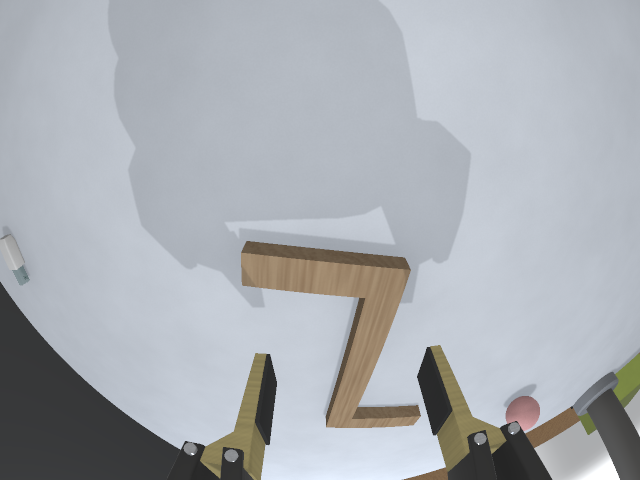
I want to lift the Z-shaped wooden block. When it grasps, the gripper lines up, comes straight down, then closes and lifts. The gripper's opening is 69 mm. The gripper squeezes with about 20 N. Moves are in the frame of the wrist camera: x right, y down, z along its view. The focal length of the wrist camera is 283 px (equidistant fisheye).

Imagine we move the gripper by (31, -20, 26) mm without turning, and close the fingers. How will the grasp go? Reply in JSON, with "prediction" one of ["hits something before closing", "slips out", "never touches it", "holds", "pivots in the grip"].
{"prediction": "holds"}

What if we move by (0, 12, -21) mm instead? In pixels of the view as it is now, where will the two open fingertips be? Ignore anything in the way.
(268, 415) and (433, 406)

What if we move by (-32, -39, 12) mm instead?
(212, 281) and (353, 280)

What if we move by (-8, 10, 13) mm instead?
(264, 374) and (397, 370)

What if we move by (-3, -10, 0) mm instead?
(266, 349) and (417, 343)

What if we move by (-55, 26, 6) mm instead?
(181, 395) and (306, 406)

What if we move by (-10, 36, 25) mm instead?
(266, 402) and (383, 400)

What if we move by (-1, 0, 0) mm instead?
(272, 369) and (420, 362)
